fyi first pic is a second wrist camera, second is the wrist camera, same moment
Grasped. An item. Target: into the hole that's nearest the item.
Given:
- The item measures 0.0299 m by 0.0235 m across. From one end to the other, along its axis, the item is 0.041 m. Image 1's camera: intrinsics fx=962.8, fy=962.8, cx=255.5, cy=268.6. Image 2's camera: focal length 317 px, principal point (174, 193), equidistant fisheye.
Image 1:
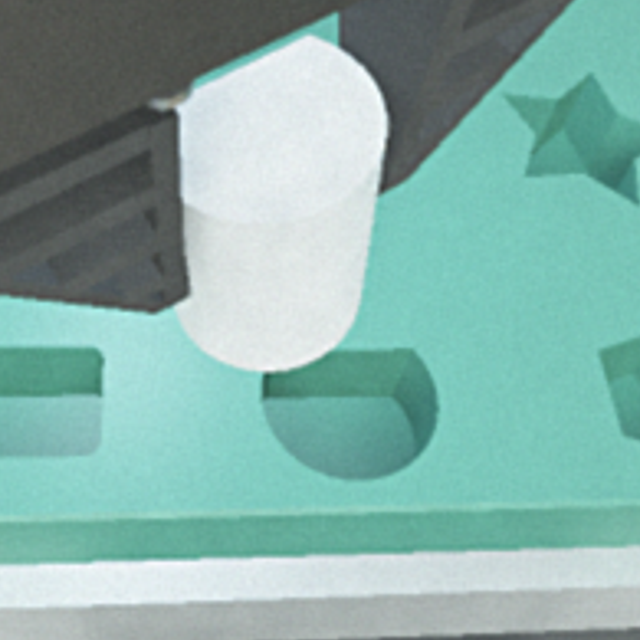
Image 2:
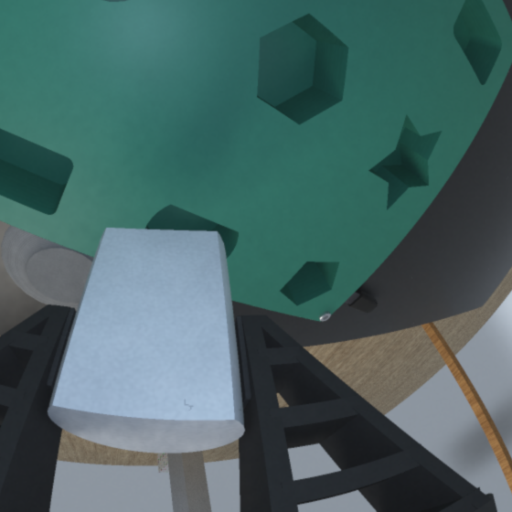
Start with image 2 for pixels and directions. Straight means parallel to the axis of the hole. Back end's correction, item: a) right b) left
a

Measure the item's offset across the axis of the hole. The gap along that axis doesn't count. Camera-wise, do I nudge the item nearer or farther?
farther

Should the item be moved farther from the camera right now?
Yes

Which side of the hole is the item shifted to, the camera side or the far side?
The camera side, 16.0 mm.

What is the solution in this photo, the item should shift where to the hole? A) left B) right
B

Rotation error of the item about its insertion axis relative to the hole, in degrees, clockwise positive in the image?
-28

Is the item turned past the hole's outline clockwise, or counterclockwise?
counterclockwise

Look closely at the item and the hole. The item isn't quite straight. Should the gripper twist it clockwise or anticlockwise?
clockwise
